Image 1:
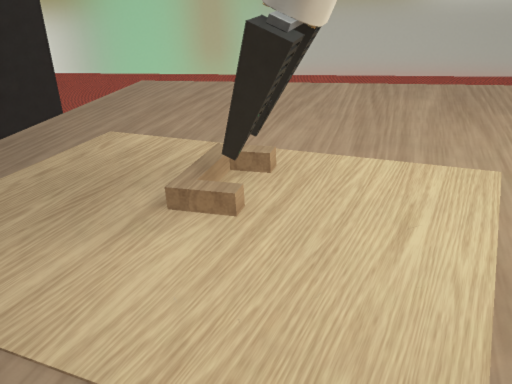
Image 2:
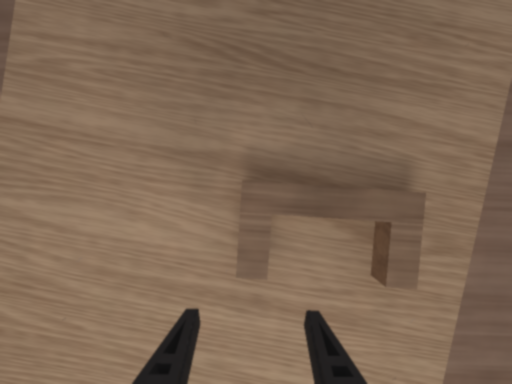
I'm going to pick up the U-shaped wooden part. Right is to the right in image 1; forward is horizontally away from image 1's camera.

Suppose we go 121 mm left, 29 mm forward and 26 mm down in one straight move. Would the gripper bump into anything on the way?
No
